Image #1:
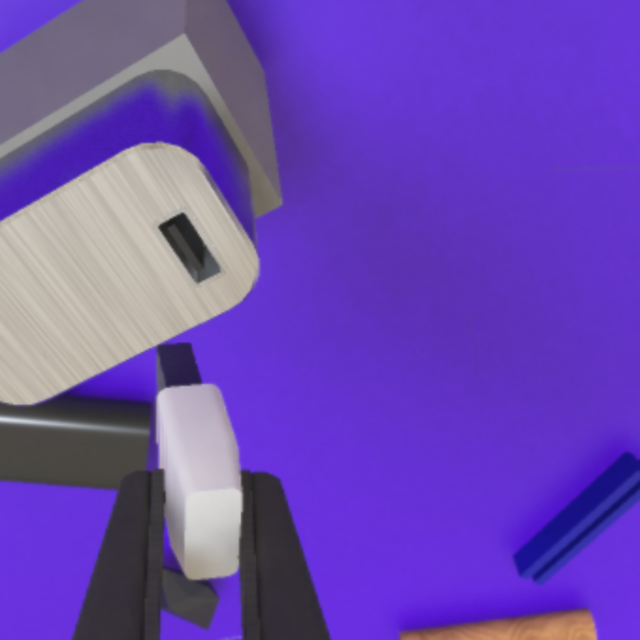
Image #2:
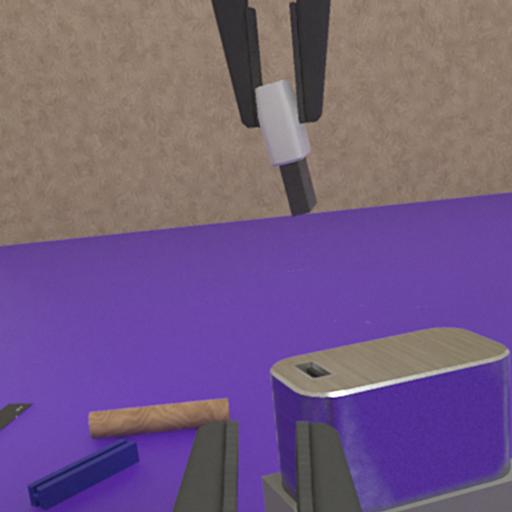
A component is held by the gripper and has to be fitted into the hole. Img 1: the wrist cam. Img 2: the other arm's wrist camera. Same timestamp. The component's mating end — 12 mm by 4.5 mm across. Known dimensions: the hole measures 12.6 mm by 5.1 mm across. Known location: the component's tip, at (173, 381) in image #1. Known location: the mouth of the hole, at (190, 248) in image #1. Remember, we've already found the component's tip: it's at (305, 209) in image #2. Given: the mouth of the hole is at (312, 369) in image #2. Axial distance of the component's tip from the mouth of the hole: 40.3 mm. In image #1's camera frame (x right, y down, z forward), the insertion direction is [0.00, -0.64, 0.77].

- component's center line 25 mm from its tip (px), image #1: (206, 510)
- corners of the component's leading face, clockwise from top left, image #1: (155, 343), (190, 340), (190, 416), (157, 419)
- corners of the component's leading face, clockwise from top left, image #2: (299, 207), (317, 202), (310, 212), (291, 217)
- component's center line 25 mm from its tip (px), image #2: (277, 101)
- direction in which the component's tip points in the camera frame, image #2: [0.26, 0.91, 0.31]
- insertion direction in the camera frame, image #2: [0.09, 0.94, 0.32]
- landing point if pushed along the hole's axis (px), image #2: (318, 373)
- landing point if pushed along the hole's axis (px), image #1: (179, 233)
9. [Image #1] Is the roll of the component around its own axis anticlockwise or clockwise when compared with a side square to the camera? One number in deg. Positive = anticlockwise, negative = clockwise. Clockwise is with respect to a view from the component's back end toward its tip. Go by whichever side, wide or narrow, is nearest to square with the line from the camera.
-11.3
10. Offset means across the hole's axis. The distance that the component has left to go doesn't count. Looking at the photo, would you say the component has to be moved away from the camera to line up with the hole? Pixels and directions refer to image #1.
Yes
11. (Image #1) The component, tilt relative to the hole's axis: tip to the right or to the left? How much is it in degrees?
left, 9.6°
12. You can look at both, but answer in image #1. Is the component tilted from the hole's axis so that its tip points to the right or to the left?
left
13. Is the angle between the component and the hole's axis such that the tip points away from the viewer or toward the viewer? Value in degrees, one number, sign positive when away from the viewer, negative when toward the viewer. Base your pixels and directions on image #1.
+1.8
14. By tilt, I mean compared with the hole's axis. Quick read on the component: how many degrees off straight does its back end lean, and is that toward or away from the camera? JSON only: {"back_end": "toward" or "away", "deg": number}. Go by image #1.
{"back_end": "toward", "deg": 1.8}
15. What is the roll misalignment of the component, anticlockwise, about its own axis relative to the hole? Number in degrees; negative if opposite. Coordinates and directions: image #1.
-31.1
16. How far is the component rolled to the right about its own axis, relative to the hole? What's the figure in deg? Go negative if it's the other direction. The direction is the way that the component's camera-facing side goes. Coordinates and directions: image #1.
+31.1
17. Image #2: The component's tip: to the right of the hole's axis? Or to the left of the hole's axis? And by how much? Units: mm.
right, 1.3 mm
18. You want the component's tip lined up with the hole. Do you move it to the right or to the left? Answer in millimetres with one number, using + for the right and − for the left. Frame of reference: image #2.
-1.3
